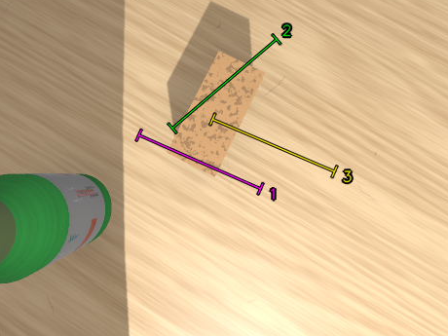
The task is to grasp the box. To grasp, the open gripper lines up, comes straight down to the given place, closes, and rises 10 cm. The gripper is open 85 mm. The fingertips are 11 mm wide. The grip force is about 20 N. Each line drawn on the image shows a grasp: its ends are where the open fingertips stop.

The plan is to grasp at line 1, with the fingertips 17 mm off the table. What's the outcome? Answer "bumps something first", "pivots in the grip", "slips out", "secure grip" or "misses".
secure grip
